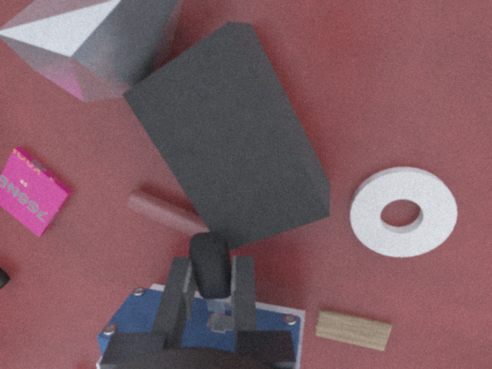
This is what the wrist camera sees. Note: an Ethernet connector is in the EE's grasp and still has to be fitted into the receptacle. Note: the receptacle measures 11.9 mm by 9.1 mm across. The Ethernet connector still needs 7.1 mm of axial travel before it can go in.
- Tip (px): (219, 304)
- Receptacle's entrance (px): (221, 321)
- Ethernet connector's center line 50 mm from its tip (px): (207, 242)
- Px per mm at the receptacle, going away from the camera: 1.6
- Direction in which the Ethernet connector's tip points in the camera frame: [0.05, 0.76, 0.64]
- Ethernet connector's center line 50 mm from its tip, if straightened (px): (215, 221)
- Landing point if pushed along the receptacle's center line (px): (220, 314)
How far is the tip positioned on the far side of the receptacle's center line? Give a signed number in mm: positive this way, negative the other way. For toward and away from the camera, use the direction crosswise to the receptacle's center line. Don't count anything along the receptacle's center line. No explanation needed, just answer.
4.7
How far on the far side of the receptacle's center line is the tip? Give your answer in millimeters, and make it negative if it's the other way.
4.7
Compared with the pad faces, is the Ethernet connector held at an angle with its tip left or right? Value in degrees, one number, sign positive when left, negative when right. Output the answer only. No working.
-3
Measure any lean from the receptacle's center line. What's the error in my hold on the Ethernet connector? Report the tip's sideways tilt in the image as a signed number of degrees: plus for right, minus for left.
4°
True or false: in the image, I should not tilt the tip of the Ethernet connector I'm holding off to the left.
False
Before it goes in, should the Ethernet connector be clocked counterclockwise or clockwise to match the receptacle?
clockwise
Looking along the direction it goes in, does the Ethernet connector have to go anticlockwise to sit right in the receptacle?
No
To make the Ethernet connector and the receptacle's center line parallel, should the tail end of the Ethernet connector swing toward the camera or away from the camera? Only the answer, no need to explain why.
Away
